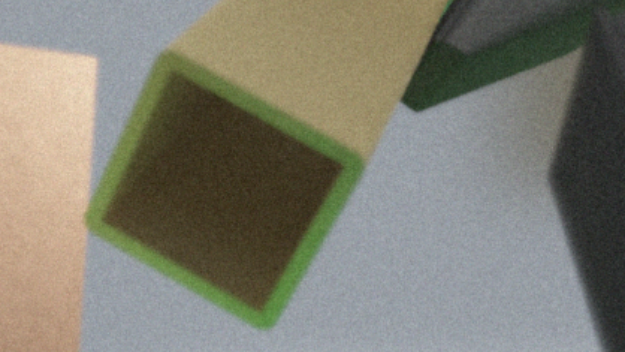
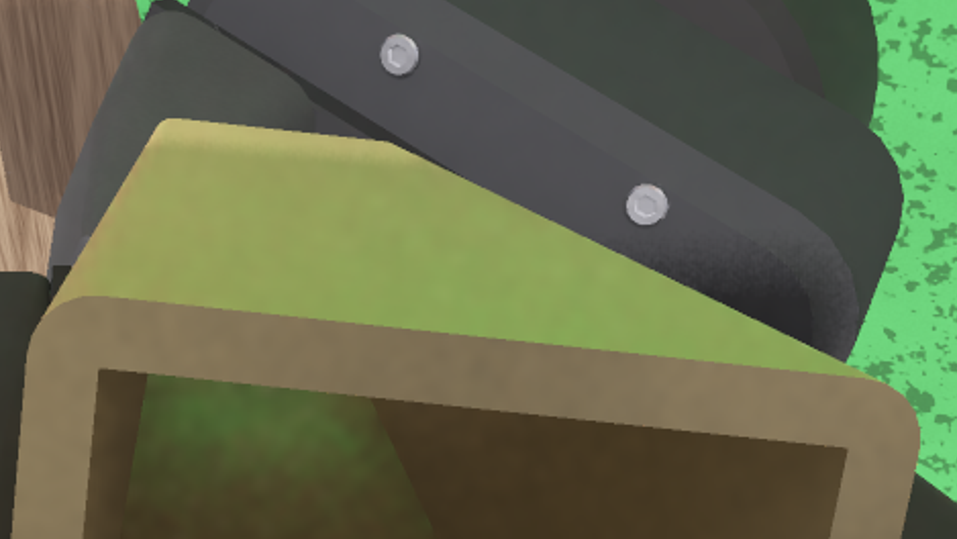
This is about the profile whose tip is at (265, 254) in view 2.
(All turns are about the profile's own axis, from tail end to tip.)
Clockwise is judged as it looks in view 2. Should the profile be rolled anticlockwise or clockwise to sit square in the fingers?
anticlockwise
